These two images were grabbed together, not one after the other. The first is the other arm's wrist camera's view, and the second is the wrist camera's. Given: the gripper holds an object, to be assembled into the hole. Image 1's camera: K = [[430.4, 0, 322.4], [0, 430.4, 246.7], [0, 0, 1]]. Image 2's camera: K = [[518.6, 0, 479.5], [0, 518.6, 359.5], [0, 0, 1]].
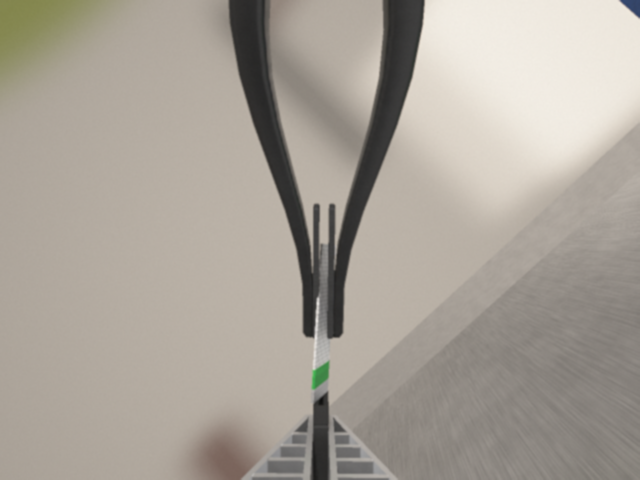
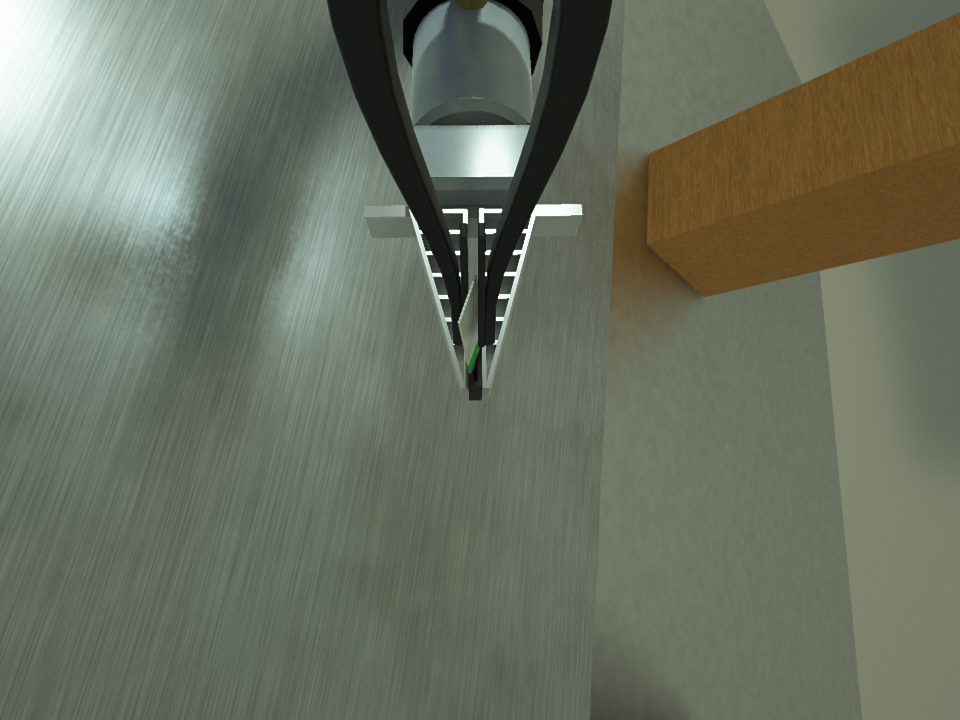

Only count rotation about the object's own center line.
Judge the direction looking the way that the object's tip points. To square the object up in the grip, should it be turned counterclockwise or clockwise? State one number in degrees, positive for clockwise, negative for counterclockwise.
-18.7
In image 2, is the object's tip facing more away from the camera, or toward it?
Away
